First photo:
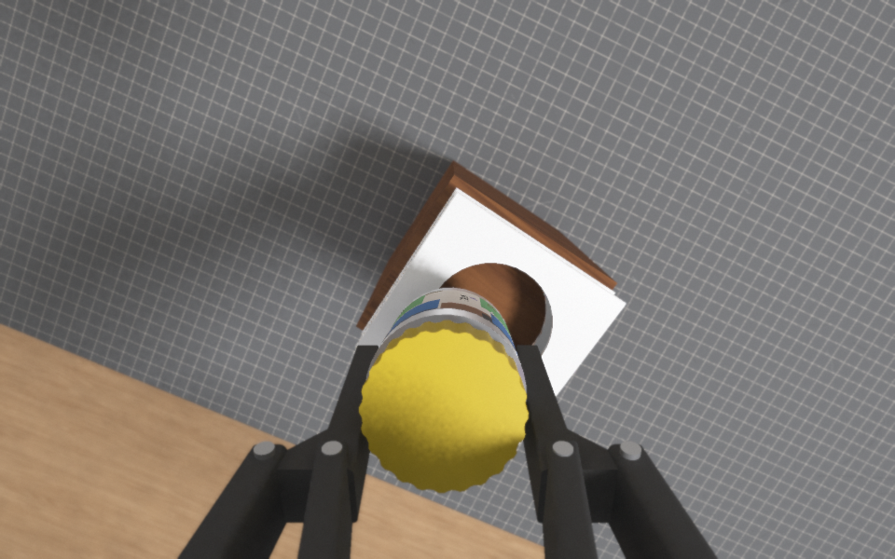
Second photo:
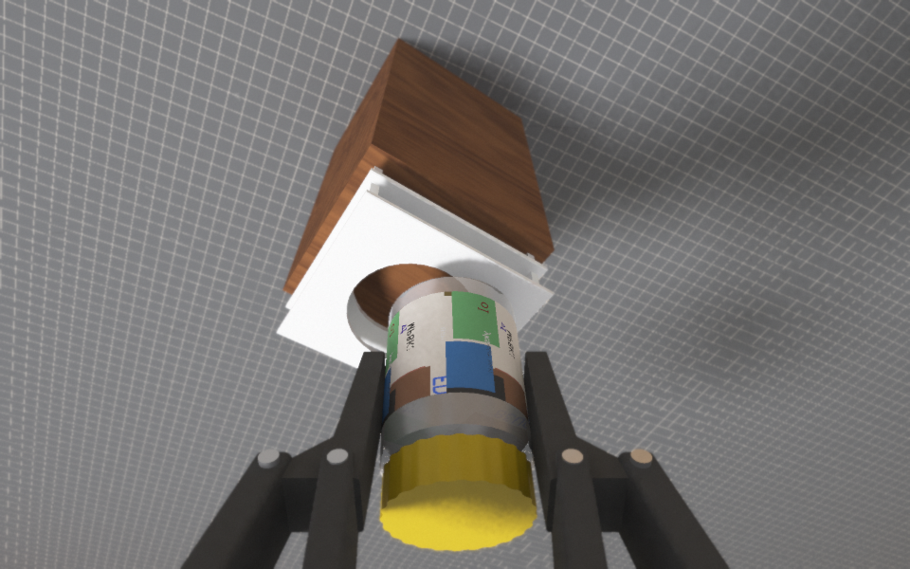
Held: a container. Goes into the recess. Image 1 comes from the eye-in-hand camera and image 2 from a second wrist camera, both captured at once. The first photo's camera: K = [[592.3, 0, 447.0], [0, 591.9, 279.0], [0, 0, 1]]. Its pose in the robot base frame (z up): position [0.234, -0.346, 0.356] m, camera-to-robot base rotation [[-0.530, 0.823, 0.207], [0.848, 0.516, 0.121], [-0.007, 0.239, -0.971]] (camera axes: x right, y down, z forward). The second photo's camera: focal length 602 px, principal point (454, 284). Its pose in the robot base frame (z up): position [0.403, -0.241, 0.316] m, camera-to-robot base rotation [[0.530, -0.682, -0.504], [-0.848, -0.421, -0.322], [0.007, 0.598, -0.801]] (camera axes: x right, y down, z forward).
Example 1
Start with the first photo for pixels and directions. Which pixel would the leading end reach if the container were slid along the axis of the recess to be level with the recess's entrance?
(450, 338)

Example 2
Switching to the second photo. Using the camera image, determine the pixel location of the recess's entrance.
(411, 316)

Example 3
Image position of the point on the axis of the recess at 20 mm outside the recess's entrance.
(408, 356)

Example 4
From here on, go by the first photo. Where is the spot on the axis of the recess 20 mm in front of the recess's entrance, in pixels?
(493, 343)

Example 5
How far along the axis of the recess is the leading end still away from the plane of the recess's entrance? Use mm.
7.5 mm

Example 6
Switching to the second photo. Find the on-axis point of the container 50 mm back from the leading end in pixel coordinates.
(456, 453)

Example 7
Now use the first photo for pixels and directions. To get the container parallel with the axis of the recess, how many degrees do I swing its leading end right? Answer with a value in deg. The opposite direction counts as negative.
-1

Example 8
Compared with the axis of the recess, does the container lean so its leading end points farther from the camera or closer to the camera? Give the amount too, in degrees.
farther, 7 degrees

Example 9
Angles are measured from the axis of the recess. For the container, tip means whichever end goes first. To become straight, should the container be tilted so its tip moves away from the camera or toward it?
It should be tilted so its tip moves toward the camera.

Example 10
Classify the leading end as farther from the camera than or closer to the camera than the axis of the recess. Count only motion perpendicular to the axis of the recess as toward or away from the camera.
farther

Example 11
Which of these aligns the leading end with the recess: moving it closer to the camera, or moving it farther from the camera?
closer

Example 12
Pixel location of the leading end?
(450, 345)

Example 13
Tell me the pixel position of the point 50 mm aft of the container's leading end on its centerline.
(445, 389)

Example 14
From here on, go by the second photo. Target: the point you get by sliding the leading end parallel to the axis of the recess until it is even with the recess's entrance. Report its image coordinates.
(451, 303)

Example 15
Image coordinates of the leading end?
(451, 317)

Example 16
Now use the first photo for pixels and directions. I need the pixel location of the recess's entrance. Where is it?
(490, 324)

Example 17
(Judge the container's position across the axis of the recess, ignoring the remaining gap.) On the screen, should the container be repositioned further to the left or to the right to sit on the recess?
It should be repositioned further to the right.

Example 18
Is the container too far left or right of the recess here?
left
